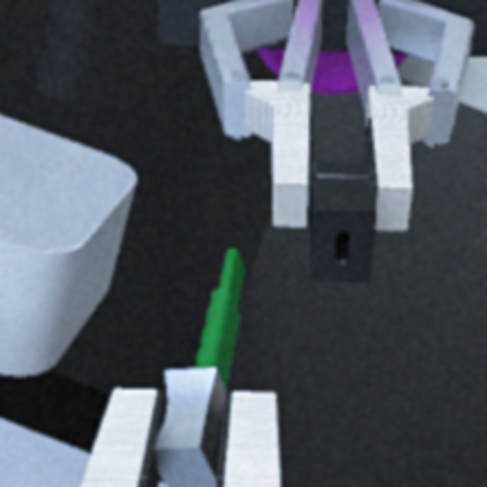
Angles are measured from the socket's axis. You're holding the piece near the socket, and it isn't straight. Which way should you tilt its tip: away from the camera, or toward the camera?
away
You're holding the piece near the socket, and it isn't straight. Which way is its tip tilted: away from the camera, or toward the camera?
toward
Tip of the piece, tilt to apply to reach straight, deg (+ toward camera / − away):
-11.0°
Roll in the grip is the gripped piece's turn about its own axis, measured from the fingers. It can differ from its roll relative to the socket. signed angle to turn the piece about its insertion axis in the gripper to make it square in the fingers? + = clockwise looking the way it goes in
+14.5°
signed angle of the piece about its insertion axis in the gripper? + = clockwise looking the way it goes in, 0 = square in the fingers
-14.5°
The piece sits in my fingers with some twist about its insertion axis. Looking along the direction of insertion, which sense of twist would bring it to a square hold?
Clockwise
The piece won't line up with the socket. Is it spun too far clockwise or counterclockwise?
It's spun 13.8° too far counterclockwise.
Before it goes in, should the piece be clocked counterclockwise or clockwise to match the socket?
clockwise
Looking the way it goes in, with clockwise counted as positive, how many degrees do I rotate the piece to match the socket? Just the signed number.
+13.8
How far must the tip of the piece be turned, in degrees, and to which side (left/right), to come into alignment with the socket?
4.9 degrees, left
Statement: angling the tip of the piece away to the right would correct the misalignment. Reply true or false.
false
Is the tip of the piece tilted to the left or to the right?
The tip is tilted to the right.
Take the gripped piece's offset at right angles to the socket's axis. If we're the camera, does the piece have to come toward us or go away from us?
away from us
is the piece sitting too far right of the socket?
no
